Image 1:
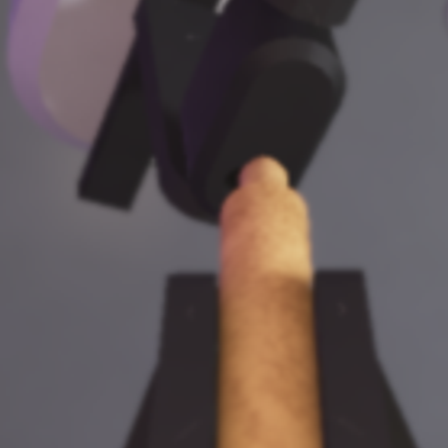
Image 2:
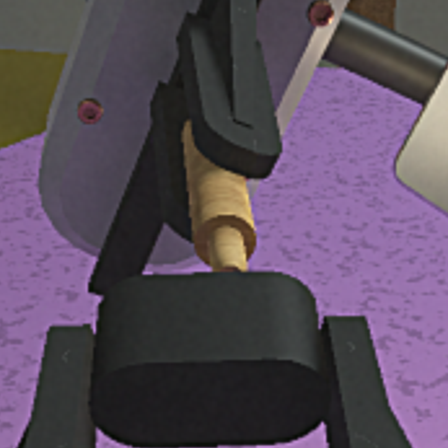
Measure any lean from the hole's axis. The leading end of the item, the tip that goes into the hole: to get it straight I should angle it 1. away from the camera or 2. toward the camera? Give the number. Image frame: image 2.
1
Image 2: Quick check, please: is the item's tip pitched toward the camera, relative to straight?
Yes
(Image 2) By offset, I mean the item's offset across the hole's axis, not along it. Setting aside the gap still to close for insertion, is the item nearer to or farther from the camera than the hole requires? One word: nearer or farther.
farther
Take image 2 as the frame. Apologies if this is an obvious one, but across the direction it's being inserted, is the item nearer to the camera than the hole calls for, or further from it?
further
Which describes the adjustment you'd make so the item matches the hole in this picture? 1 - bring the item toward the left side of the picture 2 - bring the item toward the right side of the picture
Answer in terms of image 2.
1
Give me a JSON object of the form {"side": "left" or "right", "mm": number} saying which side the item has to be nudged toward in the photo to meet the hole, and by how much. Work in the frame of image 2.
{"side": "left", "mm": 9.2}
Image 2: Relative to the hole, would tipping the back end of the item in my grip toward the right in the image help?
Yes
